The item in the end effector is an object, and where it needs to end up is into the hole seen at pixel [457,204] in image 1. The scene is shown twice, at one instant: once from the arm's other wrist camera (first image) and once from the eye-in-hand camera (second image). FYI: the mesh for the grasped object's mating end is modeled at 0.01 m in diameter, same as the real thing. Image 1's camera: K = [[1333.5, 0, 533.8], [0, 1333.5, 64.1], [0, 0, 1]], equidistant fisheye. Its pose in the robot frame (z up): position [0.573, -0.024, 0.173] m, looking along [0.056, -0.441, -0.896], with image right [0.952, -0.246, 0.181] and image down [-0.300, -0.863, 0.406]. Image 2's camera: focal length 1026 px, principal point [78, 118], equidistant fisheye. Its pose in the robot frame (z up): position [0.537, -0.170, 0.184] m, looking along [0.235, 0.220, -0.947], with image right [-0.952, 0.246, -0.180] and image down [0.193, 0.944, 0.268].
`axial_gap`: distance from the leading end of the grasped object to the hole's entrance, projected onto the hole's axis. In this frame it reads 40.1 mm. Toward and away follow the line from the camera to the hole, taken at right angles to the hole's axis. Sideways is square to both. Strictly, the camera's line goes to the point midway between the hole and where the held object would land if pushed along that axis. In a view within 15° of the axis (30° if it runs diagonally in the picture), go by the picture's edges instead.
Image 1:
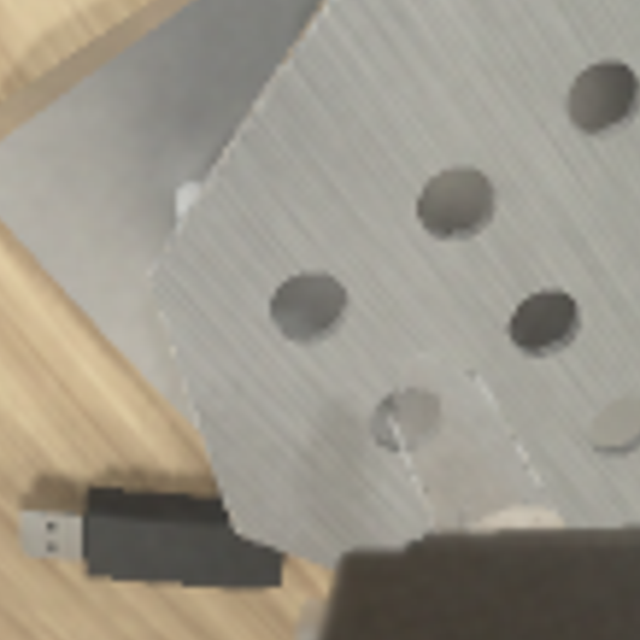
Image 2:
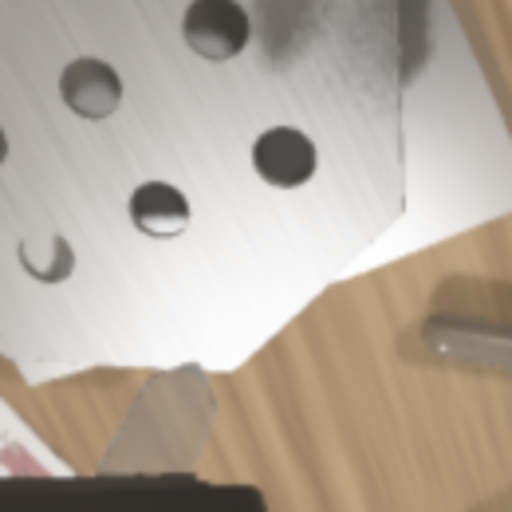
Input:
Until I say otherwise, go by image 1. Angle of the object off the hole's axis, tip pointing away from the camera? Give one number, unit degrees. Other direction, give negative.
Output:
-2
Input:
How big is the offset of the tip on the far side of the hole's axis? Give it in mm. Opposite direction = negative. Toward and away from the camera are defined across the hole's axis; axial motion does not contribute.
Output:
-8.5
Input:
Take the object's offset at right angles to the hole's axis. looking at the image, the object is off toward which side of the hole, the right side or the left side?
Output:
the left side
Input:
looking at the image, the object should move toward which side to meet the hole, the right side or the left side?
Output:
the right side
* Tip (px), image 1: [418, 363]
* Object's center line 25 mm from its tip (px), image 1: [493, 517]
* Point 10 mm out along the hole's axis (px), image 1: [478, 238]
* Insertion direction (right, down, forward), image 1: [-0.31, -0.32, 0.89]
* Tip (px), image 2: [193, 367]
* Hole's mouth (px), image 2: [159, 210]
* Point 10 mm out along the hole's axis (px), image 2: [143, 236]
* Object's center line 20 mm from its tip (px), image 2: [153, 454]
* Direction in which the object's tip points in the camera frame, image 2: [0.33, -0.30, 0.90]
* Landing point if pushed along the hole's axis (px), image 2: [245, 236]
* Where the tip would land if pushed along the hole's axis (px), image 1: [342, 200]
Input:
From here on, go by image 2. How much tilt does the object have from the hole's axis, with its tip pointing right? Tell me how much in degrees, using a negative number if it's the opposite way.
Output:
+2
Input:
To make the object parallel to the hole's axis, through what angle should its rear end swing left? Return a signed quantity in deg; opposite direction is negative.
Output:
-2
